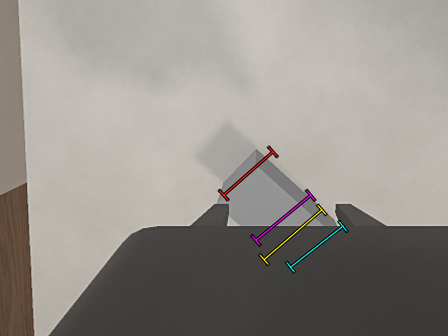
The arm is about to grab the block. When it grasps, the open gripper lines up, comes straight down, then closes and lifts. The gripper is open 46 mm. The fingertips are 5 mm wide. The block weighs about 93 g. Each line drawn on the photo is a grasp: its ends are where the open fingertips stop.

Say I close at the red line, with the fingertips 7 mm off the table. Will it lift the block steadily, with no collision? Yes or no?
Yes
